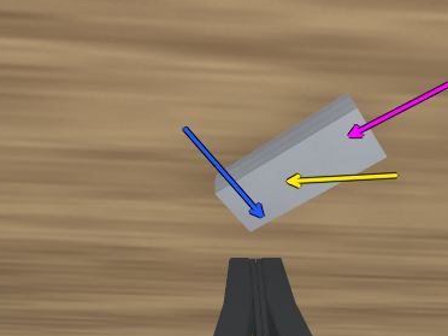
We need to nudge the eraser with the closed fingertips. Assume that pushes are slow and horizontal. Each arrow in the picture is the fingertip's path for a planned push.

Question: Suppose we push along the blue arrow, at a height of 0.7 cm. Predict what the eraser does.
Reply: It slides, and turns counterclockwise by about 50° (seen from above).
